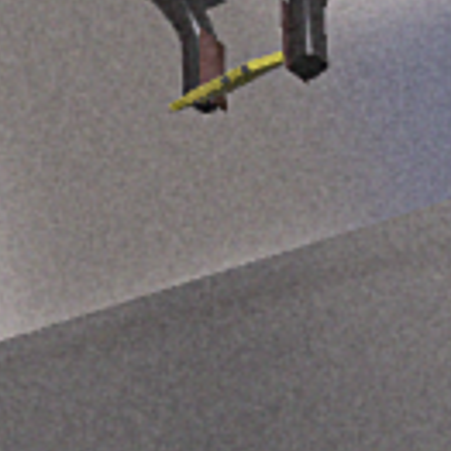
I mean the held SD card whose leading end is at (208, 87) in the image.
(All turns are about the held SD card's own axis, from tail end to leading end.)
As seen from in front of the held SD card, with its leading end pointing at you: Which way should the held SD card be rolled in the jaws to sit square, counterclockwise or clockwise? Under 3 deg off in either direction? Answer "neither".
clockwise
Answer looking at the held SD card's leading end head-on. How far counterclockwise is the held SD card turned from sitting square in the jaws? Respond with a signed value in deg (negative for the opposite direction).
8.2
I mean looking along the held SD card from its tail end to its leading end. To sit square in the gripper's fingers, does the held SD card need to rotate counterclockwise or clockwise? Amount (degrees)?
counterclockwise, 8.2 deg
